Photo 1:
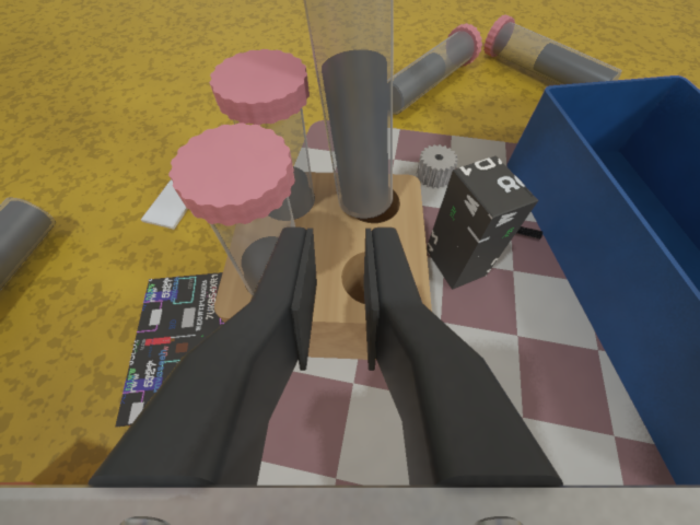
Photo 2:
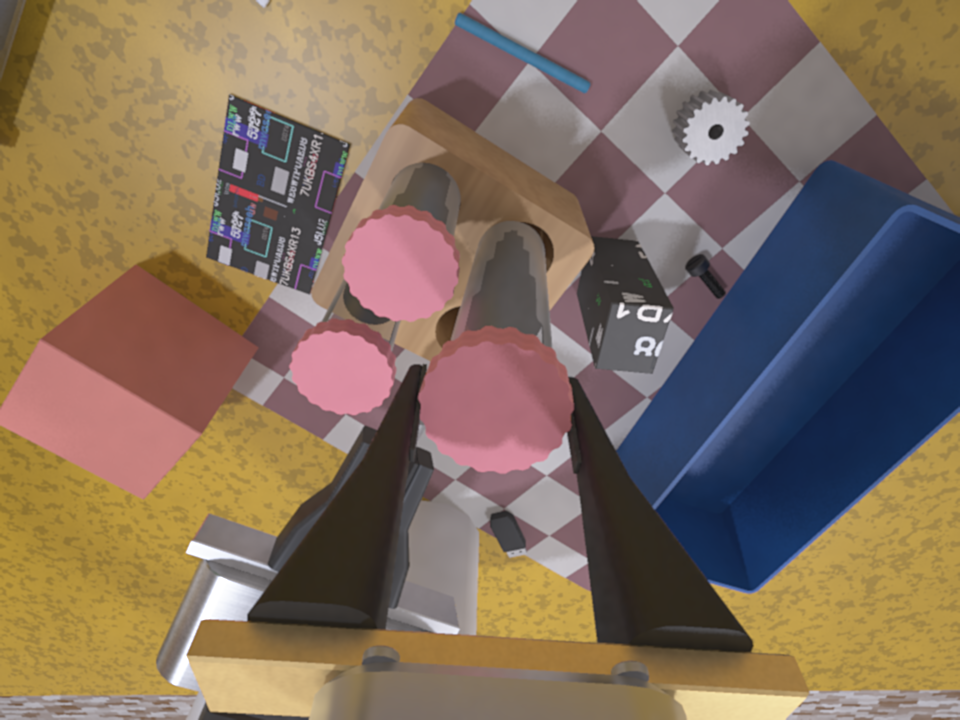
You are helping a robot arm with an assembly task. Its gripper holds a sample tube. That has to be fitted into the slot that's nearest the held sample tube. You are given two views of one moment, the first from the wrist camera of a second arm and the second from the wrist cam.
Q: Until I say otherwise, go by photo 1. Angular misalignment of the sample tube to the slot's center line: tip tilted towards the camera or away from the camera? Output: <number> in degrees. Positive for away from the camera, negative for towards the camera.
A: -3.9

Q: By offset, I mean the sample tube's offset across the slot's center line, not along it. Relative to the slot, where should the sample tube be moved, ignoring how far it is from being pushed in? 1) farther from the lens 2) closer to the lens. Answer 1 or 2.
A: 1

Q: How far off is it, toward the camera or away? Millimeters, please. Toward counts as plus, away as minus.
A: +1 mm

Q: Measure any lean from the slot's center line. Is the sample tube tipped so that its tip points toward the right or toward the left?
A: Its tip points toward the right.

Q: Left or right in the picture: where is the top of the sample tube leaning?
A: Left

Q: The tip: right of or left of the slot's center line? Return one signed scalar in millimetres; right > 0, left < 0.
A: -4
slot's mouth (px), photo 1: [373, 202]
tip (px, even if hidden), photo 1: [365, 199]
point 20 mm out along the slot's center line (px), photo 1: [375, 174]
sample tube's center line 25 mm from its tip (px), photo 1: [362, 159]
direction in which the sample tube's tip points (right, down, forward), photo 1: [0.10, 0.58, 0.81]
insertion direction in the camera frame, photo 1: [0.00, 0.52, 0.85]
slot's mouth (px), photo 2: [520, 254]
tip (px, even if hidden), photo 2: [510, 254]
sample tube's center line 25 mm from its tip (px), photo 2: [508, 273]
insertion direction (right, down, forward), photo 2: [0.03, -0.56, 0.83]
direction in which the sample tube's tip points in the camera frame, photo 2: [0.08, -0.46, 0.88]
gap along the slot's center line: 3 mm
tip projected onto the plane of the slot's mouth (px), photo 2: [510, 251]
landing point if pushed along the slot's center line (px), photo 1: [365, 203]
